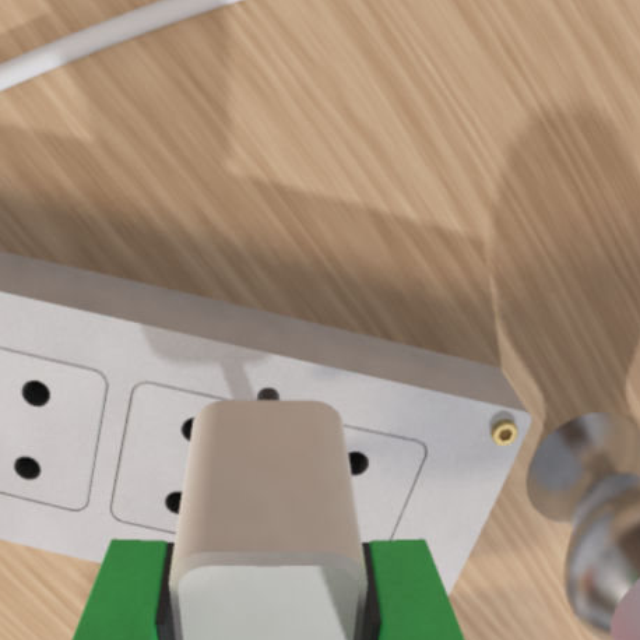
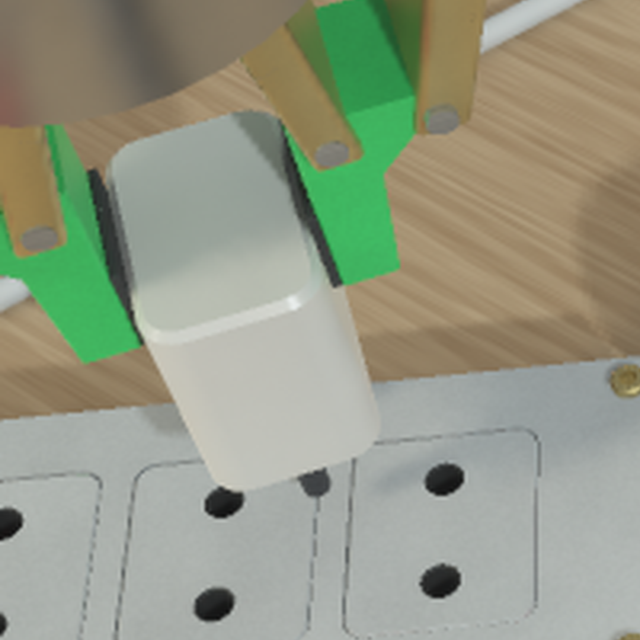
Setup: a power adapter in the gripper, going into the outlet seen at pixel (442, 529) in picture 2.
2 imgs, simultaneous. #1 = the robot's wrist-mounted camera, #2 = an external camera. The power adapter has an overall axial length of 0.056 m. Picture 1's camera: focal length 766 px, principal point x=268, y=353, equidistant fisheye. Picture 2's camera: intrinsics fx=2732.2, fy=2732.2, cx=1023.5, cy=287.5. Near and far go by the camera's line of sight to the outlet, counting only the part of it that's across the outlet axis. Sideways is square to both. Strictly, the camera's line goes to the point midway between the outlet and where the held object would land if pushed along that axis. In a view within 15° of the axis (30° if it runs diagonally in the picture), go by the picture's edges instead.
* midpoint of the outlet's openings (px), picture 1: x=341, y=499
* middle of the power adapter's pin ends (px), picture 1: x=268, y=437
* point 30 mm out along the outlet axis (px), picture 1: x=355, y=590
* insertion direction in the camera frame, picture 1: [-0.01, -0.41, 0.91]
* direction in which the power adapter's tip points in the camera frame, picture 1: [0.00, -0.45, 0.89]
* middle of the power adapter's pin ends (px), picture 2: x=305, y=439
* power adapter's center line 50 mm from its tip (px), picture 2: x=221, y=245
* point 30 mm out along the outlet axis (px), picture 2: x=402, y=414
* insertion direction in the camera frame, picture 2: [0.03, 0.63, 0.78]
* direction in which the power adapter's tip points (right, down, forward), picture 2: [0.02, 0.59, 0.81]
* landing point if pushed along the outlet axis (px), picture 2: x=315, y=463
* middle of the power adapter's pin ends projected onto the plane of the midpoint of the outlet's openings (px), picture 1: x=267, y=421
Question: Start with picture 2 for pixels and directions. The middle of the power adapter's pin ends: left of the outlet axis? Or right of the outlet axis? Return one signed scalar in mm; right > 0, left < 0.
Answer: -14
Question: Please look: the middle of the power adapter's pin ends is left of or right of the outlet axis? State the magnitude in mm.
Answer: left, 14 mm
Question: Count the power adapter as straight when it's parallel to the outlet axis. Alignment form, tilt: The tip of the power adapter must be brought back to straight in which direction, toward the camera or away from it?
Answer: The tip must be brought back 2.6° toward the camera.
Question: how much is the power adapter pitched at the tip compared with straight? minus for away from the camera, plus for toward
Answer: -2.6°
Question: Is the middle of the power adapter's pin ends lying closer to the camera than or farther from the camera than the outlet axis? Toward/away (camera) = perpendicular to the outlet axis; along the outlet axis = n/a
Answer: farther
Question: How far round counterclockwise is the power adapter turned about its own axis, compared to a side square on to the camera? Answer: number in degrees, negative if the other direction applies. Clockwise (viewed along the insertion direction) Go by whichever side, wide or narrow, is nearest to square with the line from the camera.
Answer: -7.2
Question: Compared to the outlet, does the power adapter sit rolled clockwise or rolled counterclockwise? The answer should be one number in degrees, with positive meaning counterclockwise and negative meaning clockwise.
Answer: +14.4
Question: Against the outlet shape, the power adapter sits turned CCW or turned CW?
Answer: CCW
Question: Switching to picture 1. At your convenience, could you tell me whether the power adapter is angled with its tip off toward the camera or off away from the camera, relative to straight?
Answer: Toward
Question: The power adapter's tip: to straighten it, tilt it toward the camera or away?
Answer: Away, by 2.6°.
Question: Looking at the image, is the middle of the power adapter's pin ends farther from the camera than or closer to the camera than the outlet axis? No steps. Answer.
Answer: closer
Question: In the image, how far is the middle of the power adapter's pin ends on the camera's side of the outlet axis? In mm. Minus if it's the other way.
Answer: +21
